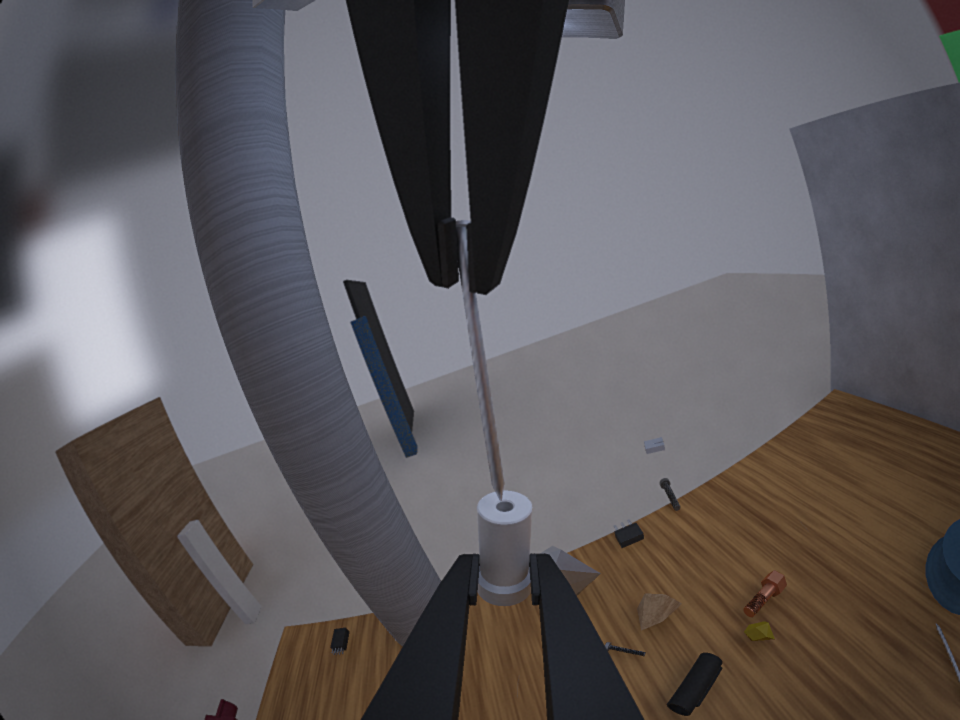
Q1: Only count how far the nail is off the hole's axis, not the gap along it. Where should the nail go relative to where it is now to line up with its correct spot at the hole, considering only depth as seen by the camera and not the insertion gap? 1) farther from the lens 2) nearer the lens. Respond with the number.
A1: 1
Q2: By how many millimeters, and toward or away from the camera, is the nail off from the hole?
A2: 2.0 mm toward the camera.
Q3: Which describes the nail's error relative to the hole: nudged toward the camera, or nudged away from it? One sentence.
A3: It's nudged toward the camera.
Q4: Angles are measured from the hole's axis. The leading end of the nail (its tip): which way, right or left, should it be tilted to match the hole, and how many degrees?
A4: Left, 8°
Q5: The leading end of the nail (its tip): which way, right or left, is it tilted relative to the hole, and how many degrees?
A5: Right, 8°
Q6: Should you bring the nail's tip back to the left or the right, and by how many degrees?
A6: The left, 8°
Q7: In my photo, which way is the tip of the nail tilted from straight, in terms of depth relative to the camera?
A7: Toward the camera
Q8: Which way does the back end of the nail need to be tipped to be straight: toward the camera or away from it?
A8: The back end needs to be tipped toward the camera.
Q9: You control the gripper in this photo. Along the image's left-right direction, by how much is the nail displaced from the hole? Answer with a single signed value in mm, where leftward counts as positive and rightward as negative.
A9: +1.0 mm
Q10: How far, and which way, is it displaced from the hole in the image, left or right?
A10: 1.0 mm left
